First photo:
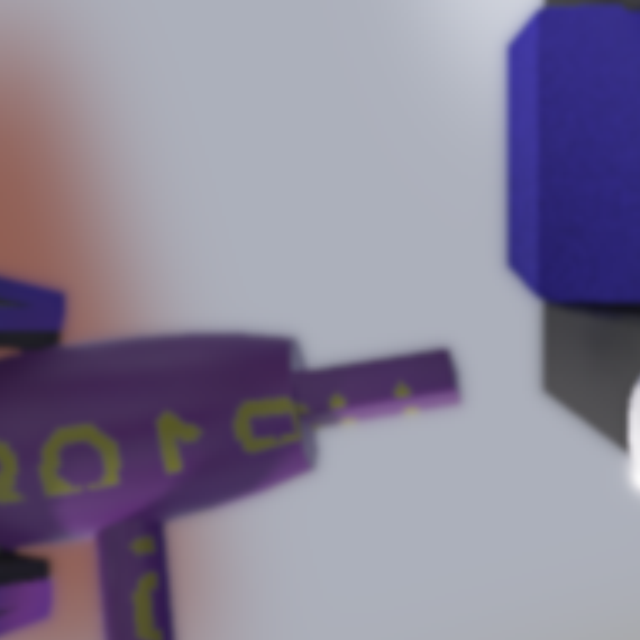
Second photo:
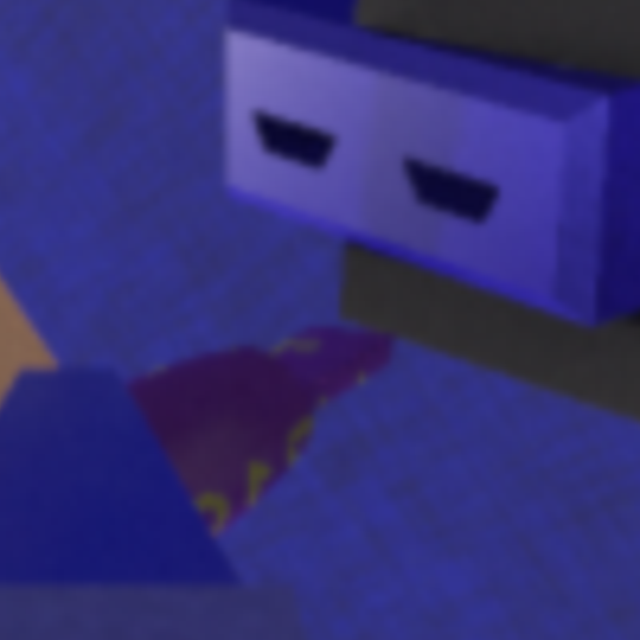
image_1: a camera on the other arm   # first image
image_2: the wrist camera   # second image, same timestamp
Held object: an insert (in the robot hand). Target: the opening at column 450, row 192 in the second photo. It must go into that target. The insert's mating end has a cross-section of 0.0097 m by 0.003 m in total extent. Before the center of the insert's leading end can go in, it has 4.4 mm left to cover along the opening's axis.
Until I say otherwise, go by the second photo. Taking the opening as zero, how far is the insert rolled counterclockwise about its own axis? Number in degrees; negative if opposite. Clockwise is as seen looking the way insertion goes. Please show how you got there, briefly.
Across its tip, its midline runs from (353, 329) to (362, 361)
Matched to the opening, that would run from (356, 329) to (359, 360)
So it's rolled about 13° counterclockwise
Answer: +13
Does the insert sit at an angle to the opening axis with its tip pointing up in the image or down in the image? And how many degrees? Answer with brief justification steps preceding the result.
Tip at (357, 345)
20 mm back along its center line: (183, 450)
If it were straight, that would be at (172, 411)
The difference has a component of 41.1 px down in the image
At about 13.08 px/mm, that's 41.1 / 13.08 = 3.1 mm
Its back end leans asin(3.1 / 20) = 9° that way, so its tip points up in the image
Answer: up, 9 degrees
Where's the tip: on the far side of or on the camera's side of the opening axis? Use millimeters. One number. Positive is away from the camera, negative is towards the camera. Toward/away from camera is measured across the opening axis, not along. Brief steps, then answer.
The second photo: tip at (357, 345), opening at (450, 192)
The first photo: tip at (458, 378), opening at (515, 185)
Let g be the gap along the axis, d the offset away from the second photo's camera, and s the offset downward in the second photo
s ≈ 9.2 mm
In the second photo it looks 10.8 mm out along the axis: 0.71 g + 0.7 d - 0.02 s = 10.8
In the first photo it looks 4.1 mm out along the axis: 1.0 g - 0.05 d + 0.03 s = 4.1
Solving: g = 4.4 mm, d = 11.2 mm
Answer: +11.2
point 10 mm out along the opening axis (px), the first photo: (370, 186)
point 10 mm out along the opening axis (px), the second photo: (360, 220)
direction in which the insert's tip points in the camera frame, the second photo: [0.74, -0.39, 0.55]
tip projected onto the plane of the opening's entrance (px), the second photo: (395, 331)
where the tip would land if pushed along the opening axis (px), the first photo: (520, 377)
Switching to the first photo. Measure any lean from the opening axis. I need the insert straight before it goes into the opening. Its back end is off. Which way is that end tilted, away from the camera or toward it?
Toward the camera.
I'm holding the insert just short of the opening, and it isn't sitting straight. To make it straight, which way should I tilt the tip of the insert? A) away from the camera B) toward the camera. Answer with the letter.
B
